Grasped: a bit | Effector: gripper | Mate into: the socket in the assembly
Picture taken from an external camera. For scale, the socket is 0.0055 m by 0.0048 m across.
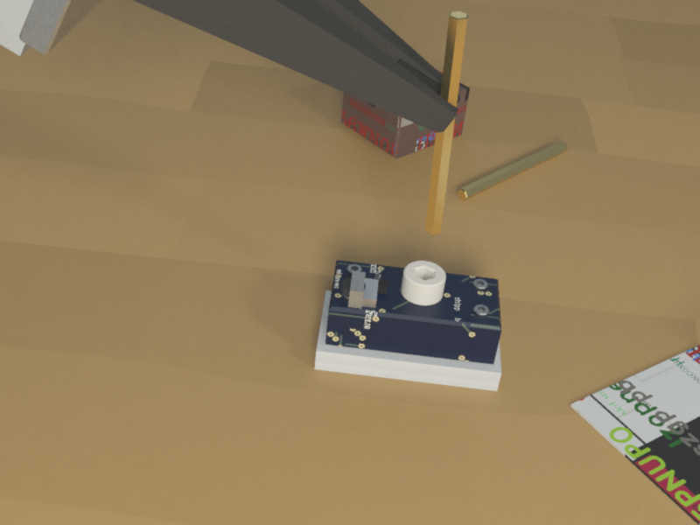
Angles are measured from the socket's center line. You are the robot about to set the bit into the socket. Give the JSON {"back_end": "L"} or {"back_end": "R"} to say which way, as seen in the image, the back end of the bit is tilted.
{"back_end": "L"}
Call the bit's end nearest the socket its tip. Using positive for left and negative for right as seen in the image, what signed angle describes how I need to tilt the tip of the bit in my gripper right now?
2°
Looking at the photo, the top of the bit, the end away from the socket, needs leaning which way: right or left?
right
